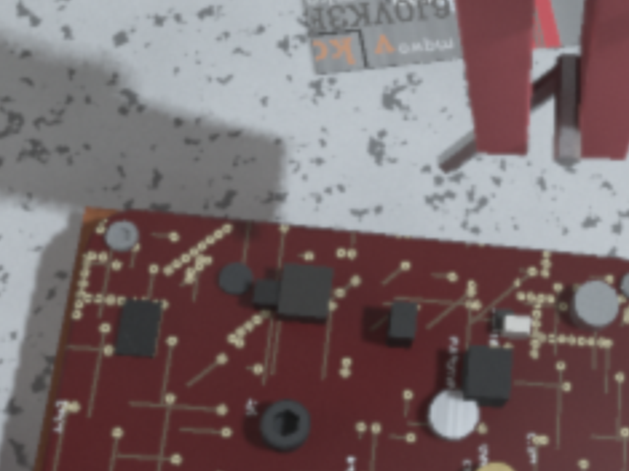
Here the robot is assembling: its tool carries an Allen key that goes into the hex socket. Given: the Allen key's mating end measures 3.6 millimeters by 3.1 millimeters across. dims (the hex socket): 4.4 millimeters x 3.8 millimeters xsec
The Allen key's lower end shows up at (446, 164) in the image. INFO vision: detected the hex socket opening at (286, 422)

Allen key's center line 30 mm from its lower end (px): (542, 90)
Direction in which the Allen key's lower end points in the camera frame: [-0.54, 0.37, 0.76]
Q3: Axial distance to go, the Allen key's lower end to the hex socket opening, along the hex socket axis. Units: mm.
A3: Hard to tell from nearly end-on: roughly 17 to 41 mm. A side view would settle it.
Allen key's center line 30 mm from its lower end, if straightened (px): (475, 82)
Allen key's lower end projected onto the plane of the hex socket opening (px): (425, 220)
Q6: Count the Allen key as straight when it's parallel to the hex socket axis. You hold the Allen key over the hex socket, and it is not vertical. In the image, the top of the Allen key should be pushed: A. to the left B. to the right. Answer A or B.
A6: A
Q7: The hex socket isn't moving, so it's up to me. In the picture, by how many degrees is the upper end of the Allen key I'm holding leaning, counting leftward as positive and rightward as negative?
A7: -17.5°
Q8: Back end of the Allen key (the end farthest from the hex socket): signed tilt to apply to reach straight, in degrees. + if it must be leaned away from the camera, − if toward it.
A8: -4.7°
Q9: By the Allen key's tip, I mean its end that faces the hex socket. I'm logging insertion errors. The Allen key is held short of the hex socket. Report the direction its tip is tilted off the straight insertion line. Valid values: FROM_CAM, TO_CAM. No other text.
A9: TO_CAM
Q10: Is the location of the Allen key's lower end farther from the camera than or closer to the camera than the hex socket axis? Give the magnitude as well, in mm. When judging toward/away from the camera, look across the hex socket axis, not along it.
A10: Farther, 37.8 mm
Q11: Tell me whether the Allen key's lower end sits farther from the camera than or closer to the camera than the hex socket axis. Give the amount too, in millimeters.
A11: Farther, 37.8 mm
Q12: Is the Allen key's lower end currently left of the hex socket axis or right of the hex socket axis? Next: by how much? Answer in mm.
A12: Right, 12.5 mm
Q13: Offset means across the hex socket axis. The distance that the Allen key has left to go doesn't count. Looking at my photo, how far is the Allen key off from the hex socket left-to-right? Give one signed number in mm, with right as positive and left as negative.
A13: +12.5 mm
